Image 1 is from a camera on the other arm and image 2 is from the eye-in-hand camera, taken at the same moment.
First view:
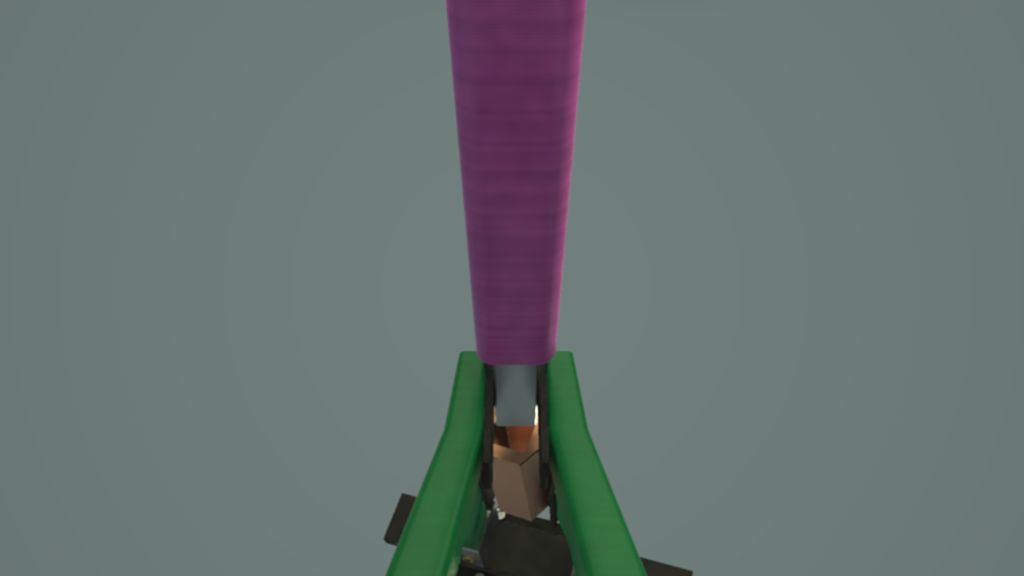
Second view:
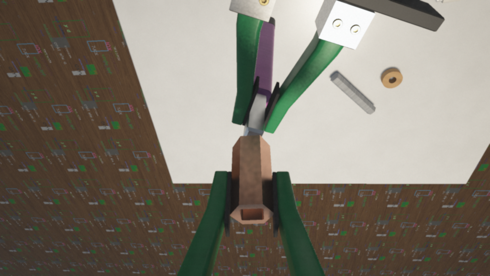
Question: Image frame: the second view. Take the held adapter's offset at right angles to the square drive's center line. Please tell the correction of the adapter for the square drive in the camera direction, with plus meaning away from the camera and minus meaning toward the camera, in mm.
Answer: +1 mm

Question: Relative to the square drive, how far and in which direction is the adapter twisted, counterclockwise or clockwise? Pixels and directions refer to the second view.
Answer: It's twisted 20° counterclockwise.

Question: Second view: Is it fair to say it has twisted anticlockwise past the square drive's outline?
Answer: Yes

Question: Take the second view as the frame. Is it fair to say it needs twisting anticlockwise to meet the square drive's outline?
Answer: No

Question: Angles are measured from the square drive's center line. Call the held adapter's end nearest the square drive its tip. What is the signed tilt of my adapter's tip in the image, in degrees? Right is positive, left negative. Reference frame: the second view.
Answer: -5°

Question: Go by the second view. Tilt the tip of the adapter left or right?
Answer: Right
